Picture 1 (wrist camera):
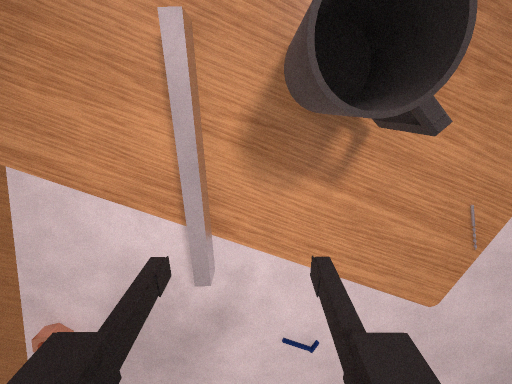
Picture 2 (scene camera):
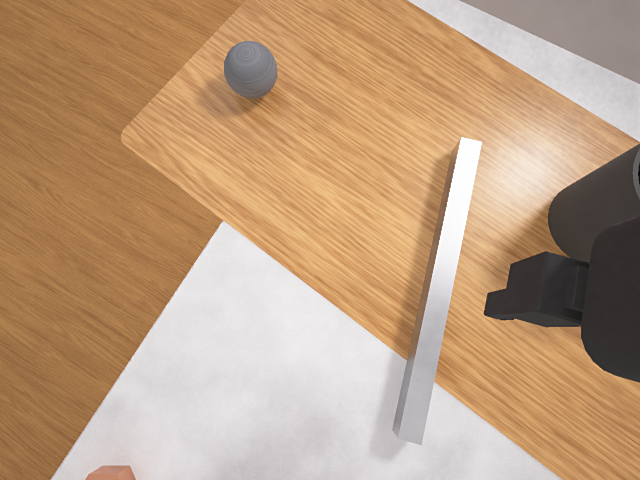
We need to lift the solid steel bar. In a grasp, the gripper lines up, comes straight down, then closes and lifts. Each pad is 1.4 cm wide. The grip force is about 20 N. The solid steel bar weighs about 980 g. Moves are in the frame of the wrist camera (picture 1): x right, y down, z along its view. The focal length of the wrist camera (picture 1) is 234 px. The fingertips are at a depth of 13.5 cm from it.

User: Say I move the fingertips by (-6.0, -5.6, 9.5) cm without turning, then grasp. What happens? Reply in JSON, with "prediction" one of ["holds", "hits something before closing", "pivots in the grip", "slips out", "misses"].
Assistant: {"prediction": "holds"}
